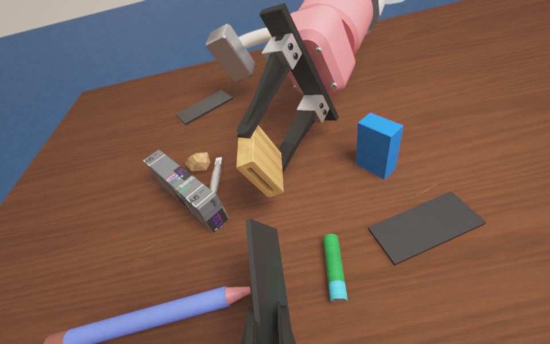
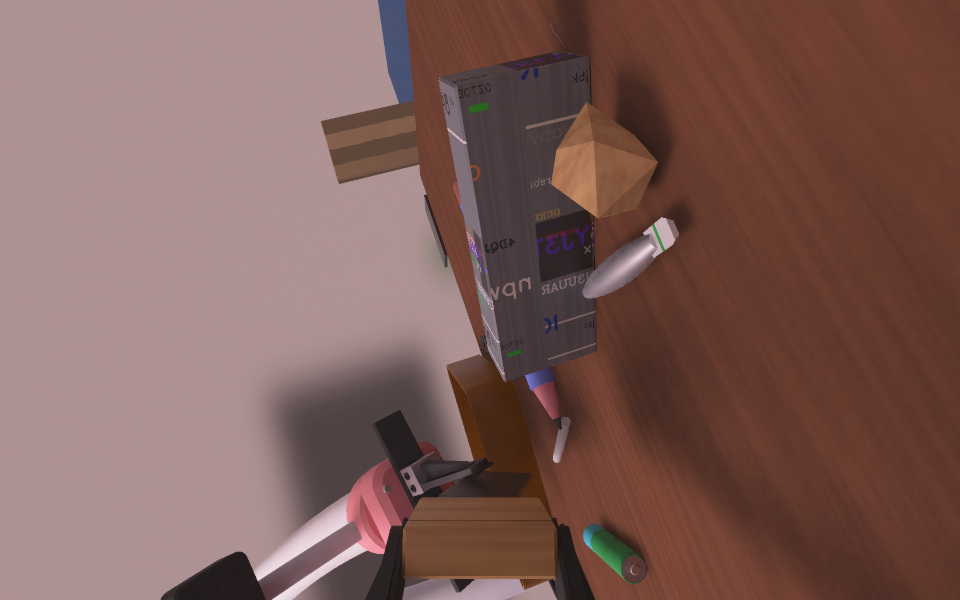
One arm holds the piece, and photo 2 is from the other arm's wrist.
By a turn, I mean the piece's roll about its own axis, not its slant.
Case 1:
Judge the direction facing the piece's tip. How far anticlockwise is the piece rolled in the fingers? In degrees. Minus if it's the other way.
-30
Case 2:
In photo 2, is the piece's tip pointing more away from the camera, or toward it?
toward
